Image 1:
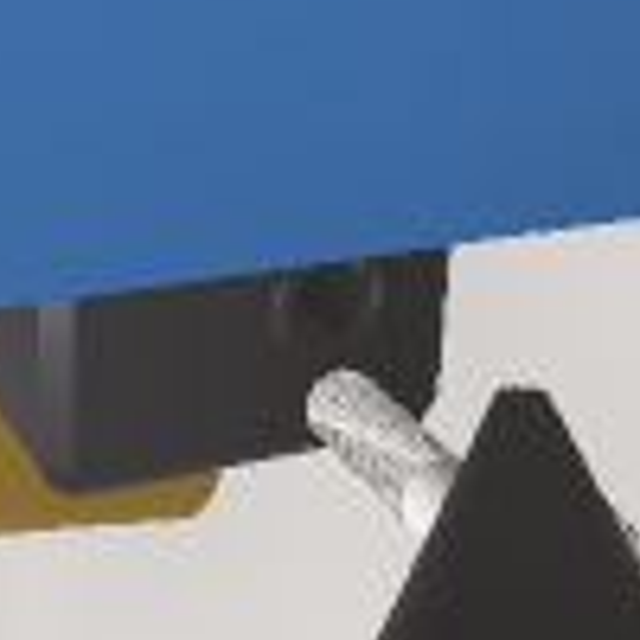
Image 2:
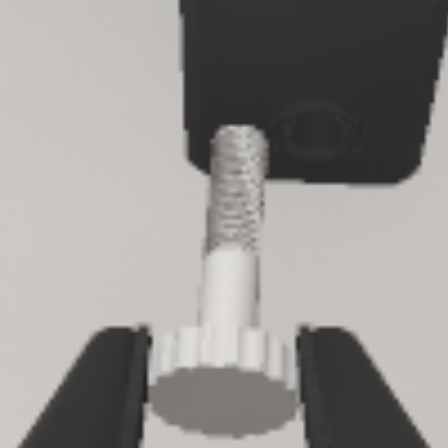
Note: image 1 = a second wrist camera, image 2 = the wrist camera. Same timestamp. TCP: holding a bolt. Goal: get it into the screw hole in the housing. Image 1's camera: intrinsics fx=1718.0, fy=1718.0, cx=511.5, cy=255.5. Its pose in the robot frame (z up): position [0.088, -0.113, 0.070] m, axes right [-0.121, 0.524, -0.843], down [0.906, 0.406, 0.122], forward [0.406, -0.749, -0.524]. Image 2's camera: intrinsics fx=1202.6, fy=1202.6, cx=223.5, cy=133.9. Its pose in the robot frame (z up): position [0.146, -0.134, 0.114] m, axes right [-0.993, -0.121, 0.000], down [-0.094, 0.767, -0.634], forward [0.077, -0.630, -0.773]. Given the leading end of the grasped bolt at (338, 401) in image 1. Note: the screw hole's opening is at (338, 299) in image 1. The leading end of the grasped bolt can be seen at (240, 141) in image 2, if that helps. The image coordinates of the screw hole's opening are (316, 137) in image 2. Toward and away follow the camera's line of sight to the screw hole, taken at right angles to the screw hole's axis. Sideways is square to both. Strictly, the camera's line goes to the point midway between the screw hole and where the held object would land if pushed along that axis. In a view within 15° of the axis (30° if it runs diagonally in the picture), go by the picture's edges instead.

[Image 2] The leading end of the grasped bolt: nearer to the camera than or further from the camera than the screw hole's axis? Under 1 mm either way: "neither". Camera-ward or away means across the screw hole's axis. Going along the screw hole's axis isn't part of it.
neither
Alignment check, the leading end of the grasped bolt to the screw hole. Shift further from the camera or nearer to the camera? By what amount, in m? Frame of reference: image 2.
further, 0.0001 m
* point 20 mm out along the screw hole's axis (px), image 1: (471, 408)
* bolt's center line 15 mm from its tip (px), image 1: (431, 489)
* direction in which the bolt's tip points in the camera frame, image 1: [-0.52, -0.35, 0.78]
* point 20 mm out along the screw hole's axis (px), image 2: (313, 295)
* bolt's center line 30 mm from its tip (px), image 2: (222, 391)
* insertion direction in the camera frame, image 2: [0.06, -0.77, 0.63]
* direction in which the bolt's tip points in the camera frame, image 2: [0.06, -0.77, 0.64]
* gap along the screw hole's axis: 0.0011 m
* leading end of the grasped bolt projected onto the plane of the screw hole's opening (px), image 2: (240, 133)
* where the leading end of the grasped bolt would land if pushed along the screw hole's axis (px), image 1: (332, 396)
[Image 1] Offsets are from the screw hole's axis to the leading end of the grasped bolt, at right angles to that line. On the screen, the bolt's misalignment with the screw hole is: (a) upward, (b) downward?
(b) downward
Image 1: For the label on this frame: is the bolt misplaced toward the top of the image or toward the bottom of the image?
Bottom
